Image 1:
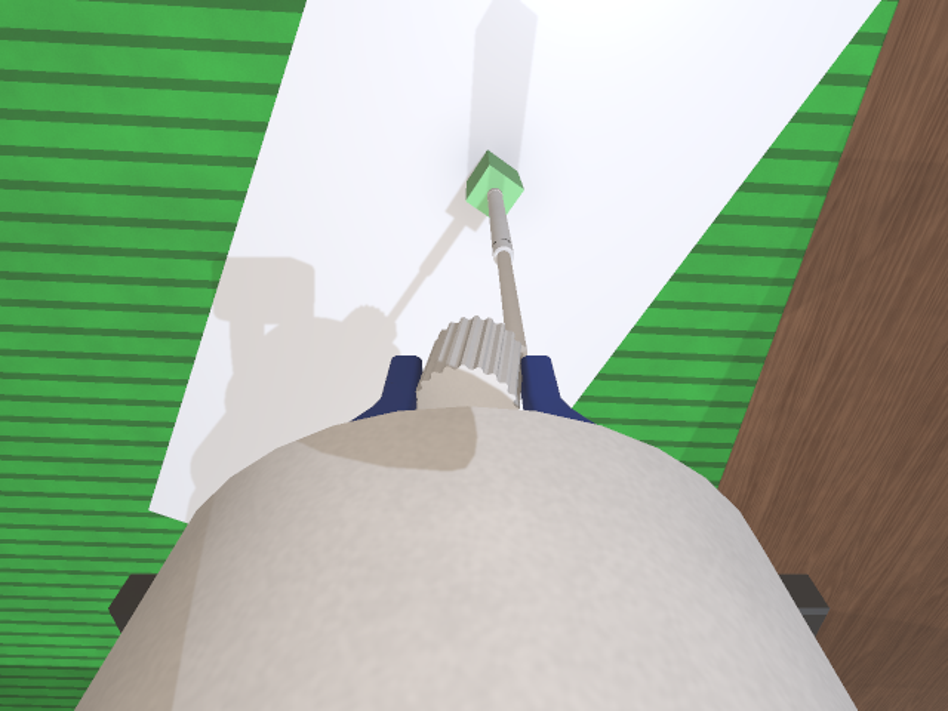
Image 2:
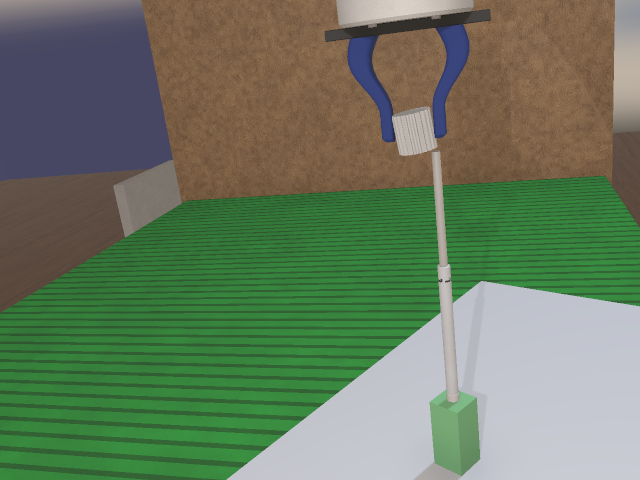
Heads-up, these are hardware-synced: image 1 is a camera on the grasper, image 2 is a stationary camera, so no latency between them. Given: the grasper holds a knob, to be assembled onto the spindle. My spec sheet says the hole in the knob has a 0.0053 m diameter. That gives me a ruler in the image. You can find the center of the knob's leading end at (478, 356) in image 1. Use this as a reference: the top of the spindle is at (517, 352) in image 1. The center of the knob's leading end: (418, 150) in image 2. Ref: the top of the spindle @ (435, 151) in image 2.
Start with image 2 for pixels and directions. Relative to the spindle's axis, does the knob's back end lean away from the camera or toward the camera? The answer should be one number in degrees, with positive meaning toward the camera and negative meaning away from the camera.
0
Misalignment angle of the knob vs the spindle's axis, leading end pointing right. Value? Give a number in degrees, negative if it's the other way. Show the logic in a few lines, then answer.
Leading end at (418, 150)
20 mm back along its center line: (411, 116)
If it were straight, that would be at (415, 115)
The difference has a component of 4.3 px left
At about 1.76 px/mm, that's 4.3 / 1.76 = 2.4 mm
Its back end leans asin(2.4 / 20) = 7° that way, so its leading end points right
=> 7
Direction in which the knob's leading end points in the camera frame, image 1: [0.12, -0.50, 0.86]
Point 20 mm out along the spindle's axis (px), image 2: (433, 116)
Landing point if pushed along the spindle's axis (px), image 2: (418, 152)
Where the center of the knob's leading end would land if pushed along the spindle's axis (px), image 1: (478, 353)
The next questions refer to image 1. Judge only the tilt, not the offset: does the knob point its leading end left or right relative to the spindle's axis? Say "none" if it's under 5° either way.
Right
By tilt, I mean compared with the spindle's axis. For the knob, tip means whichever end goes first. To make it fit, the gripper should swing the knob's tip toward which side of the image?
Left
